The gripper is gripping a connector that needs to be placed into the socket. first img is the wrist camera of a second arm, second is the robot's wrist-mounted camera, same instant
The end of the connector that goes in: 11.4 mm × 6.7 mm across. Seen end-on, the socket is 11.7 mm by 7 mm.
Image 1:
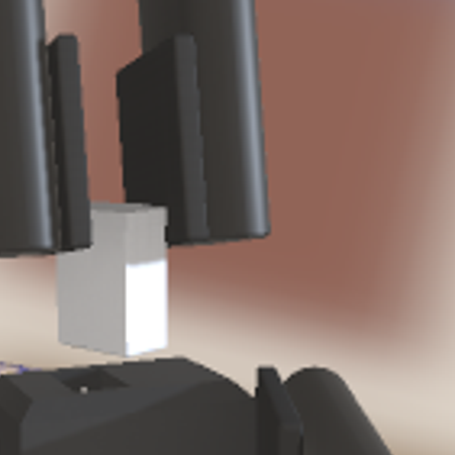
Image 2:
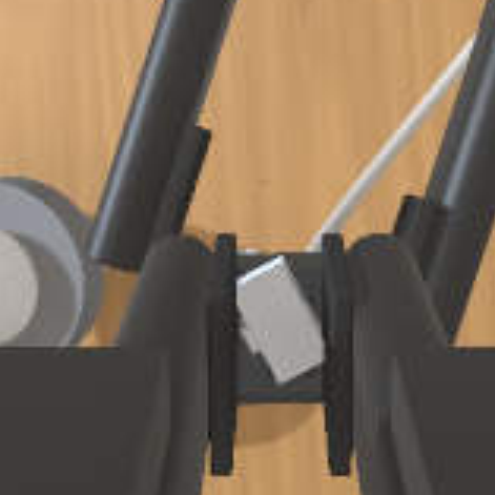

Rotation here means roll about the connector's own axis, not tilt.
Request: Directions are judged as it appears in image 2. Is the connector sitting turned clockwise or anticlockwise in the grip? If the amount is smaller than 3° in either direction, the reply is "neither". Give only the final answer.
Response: anticlockwise
